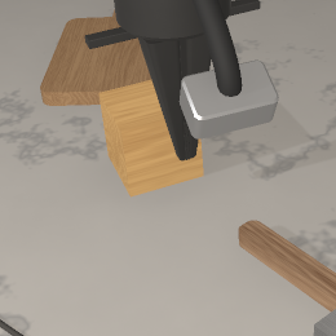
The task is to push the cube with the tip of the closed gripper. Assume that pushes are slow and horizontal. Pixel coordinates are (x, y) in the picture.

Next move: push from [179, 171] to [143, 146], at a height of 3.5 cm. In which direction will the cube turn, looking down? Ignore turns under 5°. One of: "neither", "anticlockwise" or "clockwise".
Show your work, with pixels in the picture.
In the picture, it goes mostly left.
The center of mass is at [151, 134]. Projected to the push's height, it's at [150, 128].
The push's line passes below the center of mass.
Pushing left, below the center of mass, turns it clockwise.
Answer: clockwise
